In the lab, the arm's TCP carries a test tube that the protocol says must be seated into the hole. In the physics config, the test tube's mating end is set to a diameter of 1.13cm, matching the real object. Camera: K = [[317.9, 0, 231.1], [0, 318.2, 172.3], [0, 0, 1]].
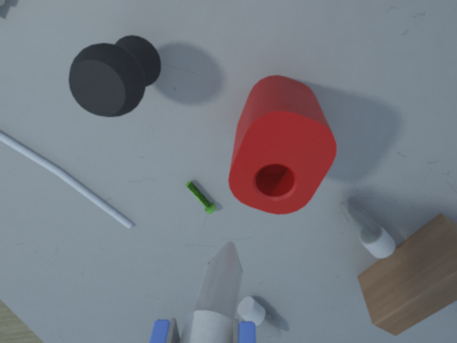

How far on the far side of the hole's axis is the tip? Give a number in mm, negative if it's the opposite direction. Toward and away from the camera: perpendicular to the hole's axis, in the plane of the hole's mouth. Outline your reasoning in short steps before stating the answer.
Tip at (230, 244), hole at (275, 182)
Gap along the axis ≈ 20.4 mm
Pushed straight in, it lands at (235, 205)
Its miss has a component of 24.4 px away from the camera
Scale that way ≈ 2.21 px/mm
Offset = 24.4 / 2.21 = 11.0 mm
Answer: 11.0
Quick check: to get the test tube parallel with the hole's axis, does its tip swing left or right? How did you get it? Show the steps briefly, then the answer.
Tip at (230, 244)
30 mm back along its center line: (208, 337)
If it were straight, that would be at (220, 331)
The difference has a component of 13.1 px left
At about 4.0 px/mm, that's 13.1 / 4.0 = 3.3 mm
Its tail end leans asin(3.3 / 30) = 6° that way, so its tip points right
Answer: left
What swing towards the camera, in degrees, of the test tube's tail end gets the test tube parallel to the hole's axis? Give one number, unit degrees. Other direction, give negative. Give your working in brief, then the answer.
Tip at (230, 244)
30 mm back along its center line: (208, 337)
If it were straight, that would be at (220, 331)
The difference has a component of 8.3 px away from the camera
At about 2.36 px/mm, that's 8.3 / 2.36 = 3.5 mm
Its tail end leans asin(3.5 / 30) = 7° that way, so its tip points towards the camera
Answer: 7
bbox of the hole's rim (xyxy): [255, 165, 294, 198]
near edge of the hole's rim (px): (276, 165)
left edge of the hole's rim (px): (255, 182)
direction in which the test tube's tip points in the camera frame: [0.19, -0.61, 0.77]
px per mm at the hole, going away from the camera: 2.3
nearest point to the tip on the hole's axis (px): (277, 219)
